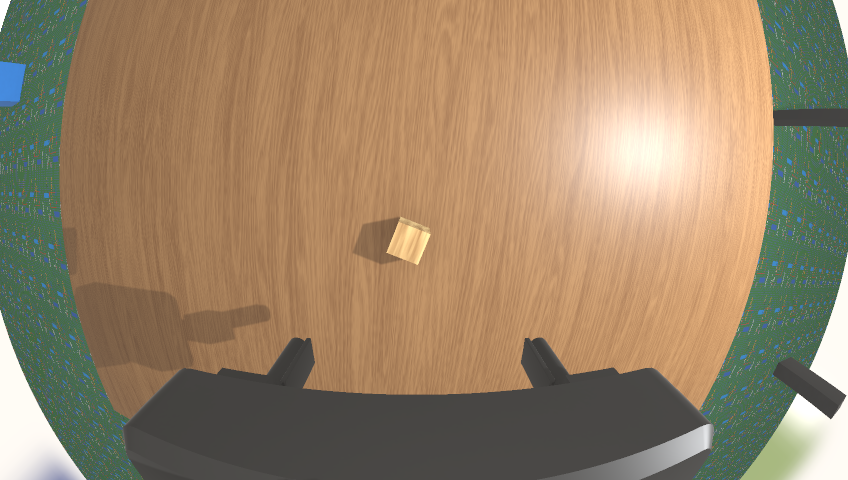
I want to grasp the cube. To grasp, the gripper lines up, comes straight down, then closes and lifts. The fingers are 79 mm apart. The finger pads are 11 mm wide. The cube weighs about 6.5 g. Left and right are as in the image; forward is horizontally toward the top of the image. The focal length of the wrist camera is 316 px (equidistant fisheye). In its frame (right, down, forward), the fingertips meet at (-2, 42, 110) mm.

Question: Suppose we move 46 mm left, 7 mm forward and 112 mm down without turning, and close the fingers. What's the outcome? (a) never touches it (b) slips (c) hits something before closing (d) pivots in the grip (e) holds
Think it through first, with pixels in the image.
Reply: Open fingertips: (299, 254) and (407, 255)
Their height above the table: 10 mm
Way in: a finger hits the cube at (407, 260).
Answer: c
